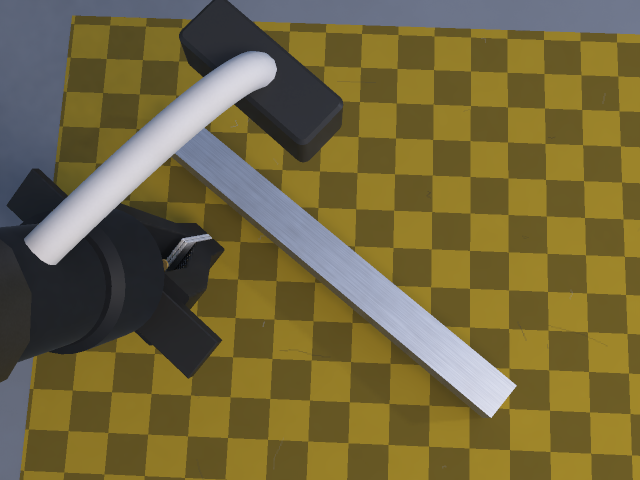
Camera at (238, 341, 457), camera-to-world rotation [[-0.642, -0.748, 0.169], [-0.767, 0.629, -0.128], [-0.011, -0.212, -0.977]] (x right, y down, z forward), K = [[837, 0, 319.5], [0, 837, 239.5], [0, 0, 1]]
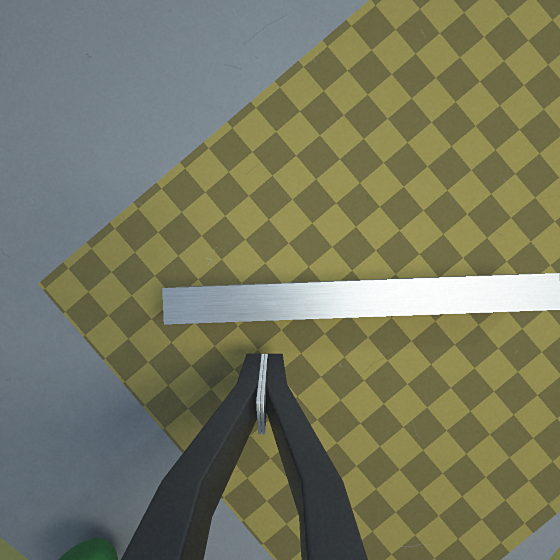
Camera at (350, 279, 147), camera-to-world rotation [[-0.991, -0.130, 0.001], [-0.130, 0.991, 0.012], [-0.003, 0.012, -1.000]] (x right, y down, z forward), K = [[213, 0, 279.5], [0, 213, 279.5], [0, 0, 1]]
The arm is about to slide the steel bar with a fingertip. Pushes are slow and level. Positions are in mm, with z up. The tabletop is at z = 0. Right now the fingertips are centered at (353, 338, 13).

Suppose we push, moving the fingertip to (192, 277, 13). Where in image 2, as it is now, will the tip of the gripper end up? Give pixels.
(530, 306)

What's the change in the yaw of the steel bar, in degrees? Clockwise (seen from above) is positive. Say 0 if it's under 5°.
0
